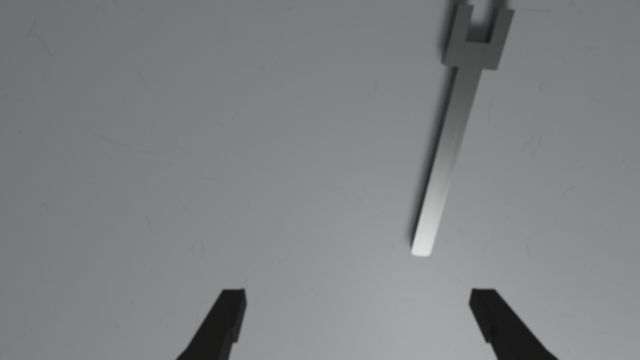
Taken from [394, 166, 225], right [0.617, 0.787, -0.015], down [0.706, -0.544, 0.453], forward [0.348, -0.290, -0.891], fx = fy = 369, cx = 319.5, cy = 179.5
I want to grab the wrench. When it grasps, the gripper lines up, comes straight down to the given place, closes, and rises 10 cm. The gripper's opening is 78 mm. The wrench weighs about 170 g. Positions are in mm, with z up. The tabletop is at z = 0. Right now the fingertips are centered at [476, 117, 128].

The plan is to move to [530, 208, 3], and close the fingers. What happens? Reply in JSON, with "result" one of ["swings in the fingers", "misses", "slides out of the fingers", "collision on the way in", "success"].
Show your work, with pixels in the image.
Open fingertips: [447, 137] and [571, 135]
Their height above the table: 3 mm
Way in: a finger hits the wrench at [448, 134].
Answer: {"result": "collision on the way in"}
